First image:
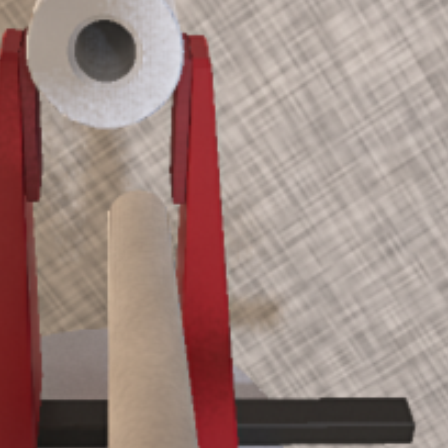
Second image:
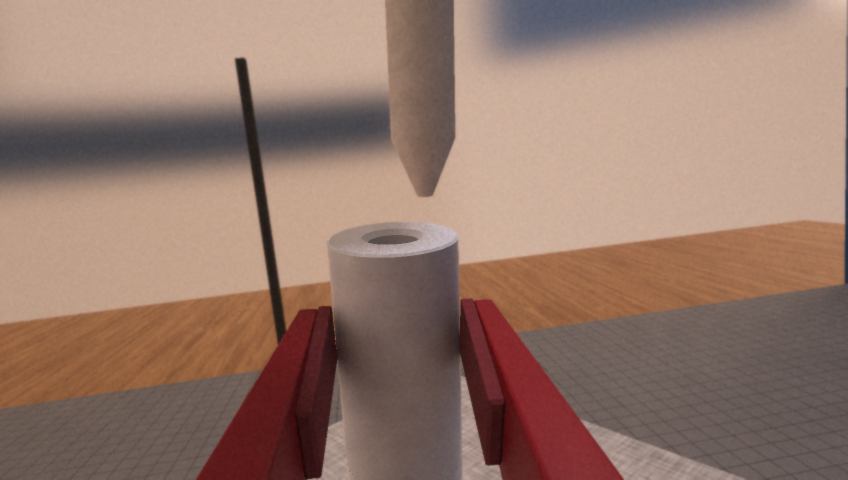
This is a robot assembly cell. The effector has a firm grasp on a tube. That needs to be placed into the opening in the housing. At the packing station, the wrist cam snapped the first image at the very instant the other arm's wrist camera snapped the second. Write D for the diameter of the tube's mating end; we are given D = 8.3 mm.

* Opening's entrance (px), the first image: x=105, y=53
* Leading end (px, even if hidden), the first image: x=137, y=199
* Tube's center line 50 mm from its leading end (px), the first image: x=148, y=368
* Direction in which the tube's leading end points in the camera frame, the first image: [-0.11, -0.47, 0.87]
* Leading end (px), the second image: x=425, y=195
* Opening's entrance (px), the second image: x=392, y=236
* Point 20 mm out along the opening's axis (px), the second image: x=386, y=117
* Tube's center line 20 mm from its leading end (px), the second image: x=420, y=35
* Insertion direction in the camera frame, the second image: [0.04, 0.97, 0.26]
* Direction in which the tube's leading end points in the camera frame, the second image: [0.03, 0.97, 0.25]
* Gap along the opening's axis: 10 mm
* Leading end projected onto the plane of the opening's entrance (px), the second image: x=427, y=267
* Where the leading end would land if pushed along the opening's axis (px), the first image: x=136, y=175

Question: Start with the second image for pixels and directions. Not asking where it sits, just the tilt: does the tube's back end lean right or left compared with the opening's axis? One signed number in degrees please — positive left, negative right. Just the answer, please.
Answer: 0

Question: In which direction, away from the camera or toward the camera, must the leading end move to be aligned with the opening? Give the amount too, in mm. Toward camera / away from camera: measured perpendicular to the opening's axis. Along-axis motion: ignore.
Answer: Away, 18 mm

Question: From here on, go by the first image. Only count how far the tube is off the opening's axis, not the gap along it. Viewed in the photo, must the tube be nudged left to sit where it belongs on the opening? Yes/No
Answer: Yes

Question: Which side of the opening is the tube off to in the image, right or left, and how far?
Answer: Right, 4 mm
